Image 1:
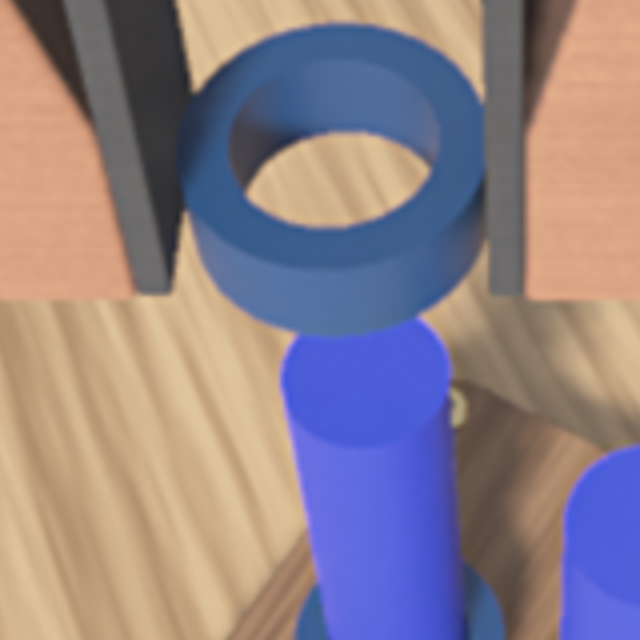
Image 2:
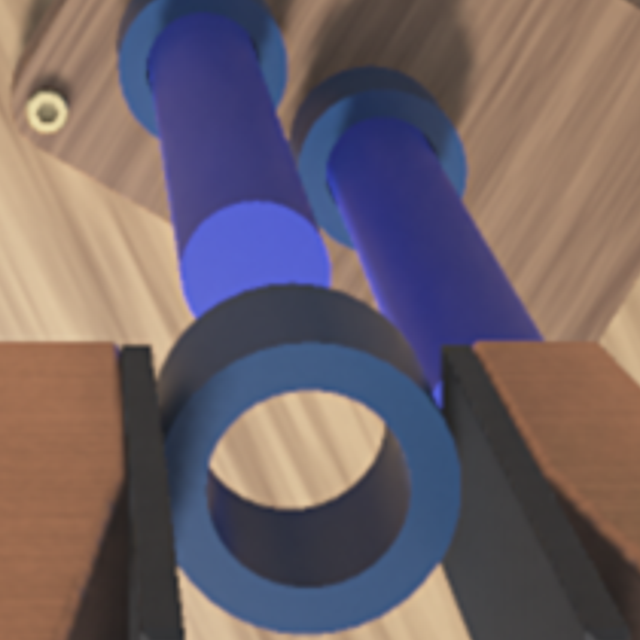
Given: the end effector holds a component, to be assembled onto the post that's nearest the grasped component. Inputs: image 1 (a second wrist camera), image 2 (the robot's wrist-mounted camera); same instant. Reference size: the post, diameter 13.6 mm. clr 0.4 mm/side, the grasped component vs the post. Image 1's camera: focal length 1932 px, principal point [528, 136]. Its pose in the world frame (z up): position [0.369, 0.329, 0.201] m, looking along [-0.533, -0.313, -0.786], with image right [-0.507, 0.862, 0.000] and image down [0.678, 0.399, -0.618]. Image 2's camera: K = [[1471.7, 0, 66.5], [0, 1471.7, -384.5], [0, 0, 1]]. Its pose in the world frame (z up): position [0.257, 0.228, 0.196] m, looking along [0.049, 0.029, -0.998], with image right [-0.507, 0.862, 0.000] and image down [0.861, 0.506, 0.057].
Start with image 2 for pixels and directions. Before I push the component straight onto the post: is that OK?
Yes. It's lined up and straight, so guide it straight on.
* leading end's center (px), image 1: [342, 212]
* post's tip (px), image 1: [365, 373]
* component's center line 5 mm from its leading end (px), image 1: [337, 170]
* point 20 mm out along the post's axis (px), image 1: [346, 229]
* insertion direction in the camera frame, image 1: [0.00, 0.62, 0.79]
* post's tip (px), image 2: [255, 275]
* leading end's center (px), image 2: [290, 416]
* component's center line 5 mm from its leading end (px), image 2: [300, 459]
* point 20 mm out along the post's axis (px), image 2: [289, 406]
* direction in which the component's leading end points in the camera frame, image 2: [0.00, -0.06, 1.00]
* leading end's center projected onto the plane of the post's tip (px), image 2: [253, 272]
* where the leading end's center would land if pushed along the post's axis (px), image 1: [362, 371]
